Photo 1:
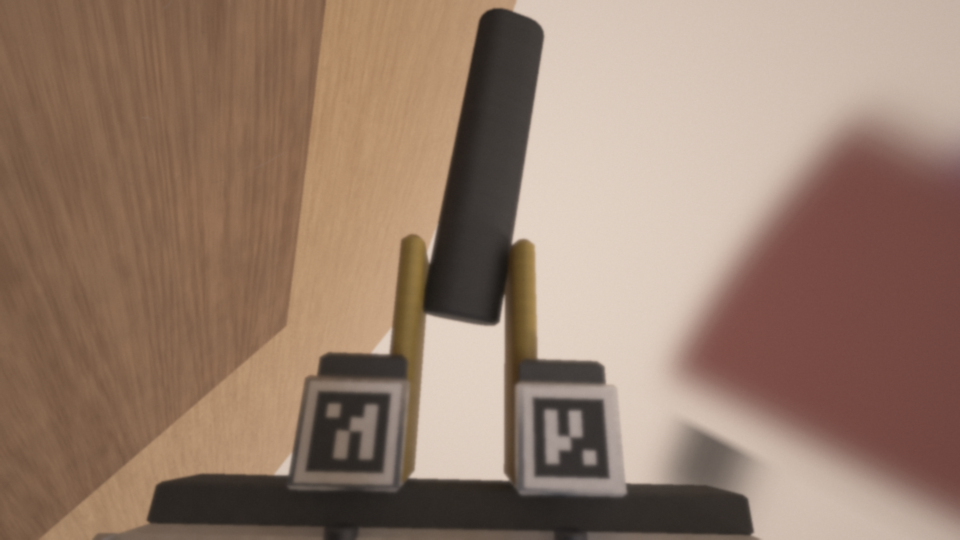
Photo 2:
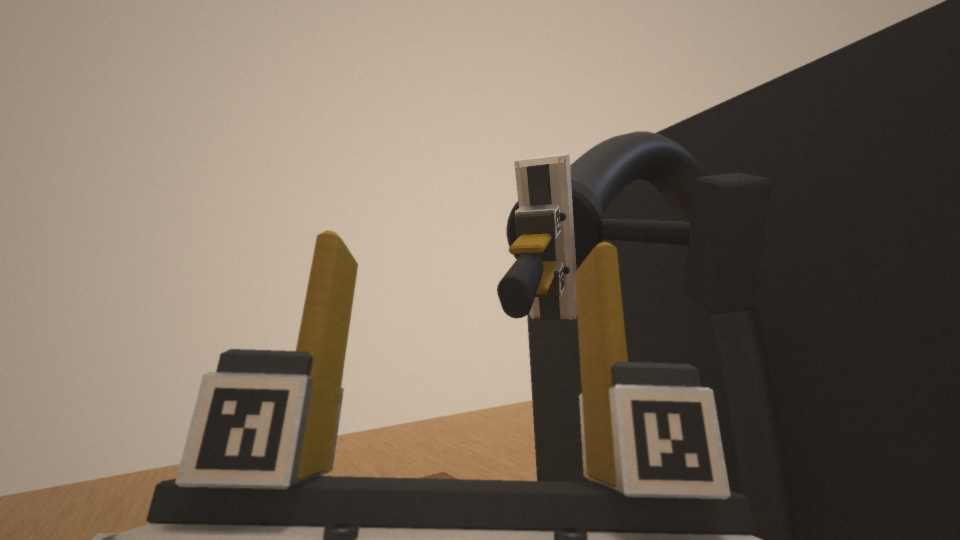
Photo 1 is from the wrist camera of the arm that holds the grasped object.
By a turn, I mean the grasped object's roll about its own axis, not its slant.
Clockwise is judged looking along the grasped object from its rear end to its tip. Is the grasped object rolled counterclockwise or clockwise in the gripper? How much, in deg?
Clockwise, 13°

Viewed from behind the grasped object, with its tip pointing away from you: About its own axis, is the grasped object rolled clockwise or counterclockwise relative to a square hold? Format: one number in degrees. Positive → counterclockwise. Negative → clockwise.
-13
